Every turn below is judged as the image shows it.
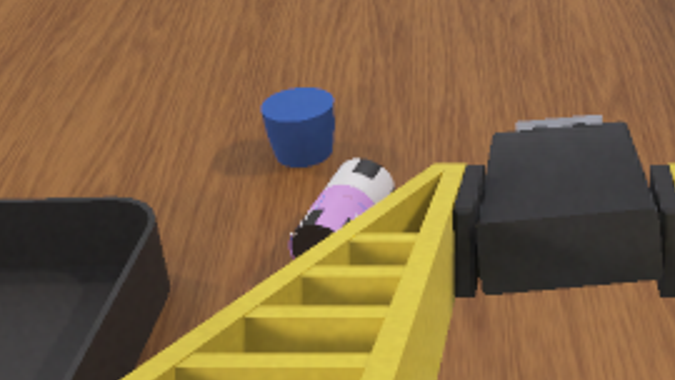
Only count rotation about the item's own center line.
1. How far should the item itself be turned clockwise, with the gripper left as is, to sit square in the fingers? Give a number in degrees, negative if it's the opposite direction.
+5
